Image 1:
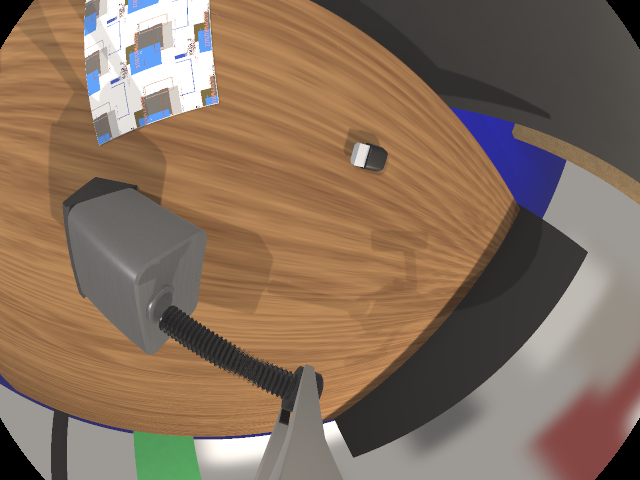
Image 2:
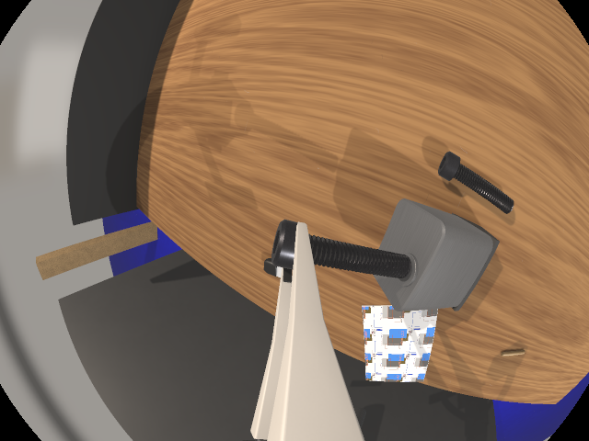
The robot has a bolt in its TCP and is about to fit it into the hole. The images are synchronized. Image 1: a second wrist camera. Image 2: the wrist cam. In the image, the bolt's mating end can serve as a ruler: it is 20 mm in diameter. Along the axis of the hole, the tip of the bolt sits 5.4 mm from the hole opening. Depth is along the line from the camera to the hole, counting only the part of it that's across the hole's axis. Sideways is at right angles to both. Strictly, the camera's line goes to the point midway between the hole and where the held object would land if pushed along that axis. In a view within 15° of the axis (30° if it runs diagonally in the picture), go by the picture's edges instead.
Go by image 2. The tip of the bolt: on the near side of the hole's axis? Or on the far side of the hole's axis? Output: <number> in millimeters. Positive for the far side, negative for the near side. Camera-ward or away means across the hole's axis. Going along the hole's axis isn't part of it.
-4.9
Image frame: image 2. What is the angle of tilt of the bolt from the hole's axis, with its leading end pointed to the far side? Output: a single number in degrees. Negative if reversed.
1
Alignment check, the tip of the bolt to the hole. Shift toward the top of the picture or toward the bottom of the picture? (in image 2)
down
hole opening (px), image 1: (163, 305)
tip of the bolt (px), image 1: (167, 317)
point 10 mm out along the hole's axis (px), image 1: (174, 313)
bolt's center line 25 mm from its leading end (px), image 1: (197, 338)
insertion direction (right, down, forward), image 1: [-0.91, -0.42, 0.00]
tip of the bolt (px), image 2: (403, 266)
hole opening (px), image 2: (404, 269)
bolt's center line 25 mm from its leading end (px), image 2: (380, 262)
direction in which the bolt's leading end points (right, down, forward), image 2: [0.96, 0.24, 0.18]
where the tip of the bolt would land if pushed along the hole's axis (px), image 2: (408, 267)
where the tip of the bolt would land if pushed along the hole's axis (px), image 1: (160, 312)
